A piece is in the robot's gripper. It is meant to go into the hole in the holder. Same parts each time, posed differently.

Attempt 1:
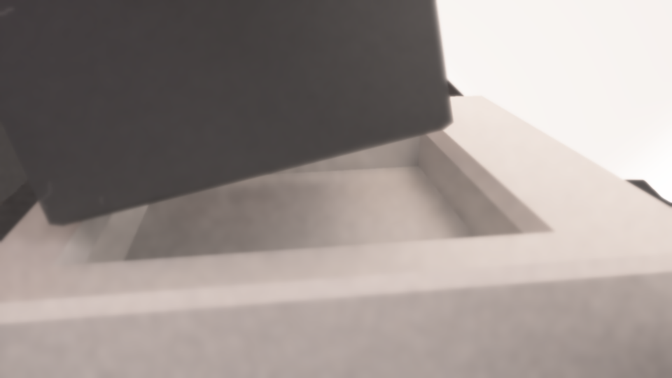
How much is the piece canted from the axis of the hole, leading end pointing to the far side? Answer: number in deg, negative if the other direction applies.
2
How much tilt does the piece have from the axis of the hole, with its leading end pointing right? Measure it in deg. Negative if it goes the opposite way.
12
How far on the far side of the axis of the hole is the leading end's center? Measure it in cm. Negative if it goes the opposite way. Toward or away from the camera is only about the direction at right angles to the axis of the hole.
0.10
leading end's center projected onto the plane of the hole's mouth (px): (256, 167)
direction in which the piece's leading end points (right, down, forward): [0.21, 0.89, 0.40]
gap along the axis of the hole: 0.74 cm

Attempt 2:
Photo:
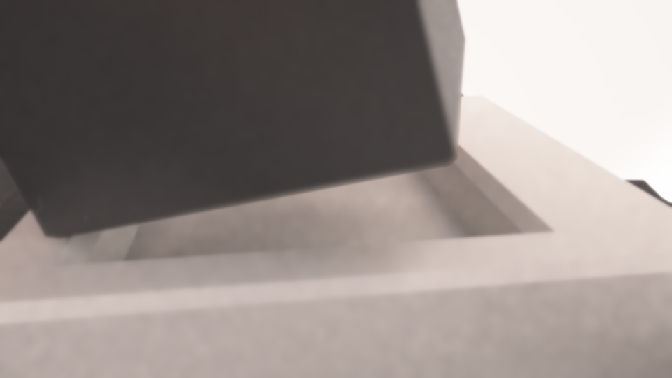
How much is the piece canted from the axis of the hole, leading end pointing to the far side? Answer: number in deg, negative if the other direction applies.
1
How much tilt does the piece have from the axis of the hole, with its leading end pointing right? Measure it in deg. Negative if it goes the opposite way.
16
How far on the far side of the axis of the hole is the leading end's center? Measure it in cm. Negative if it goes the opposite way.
-0.81
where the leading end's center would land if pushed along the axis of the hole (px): (294, 185)
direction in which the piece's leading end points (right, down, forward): [0.29, 0.88, 0.38]
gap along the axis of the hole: 0.87 cm

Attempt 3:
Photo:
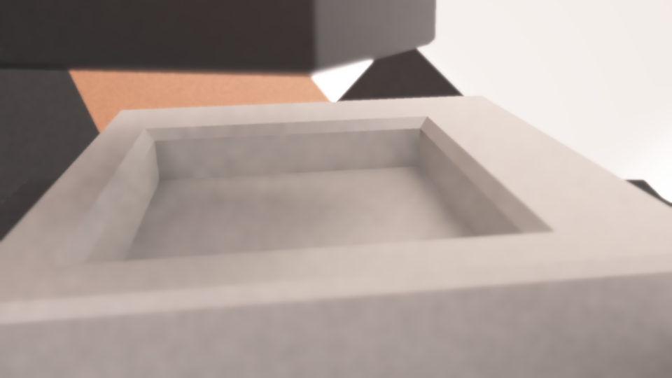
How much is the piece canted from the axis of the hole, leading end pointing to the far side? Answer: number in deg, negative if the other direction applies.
-4
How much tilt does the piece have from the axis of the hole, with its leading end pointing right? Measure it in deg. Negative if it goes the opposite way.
0
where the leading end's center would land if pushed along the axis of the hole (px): (242, 169)
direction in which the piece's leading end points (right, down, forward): [0.02, 0.96, 0.29]
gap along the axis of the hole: 1.80 cm
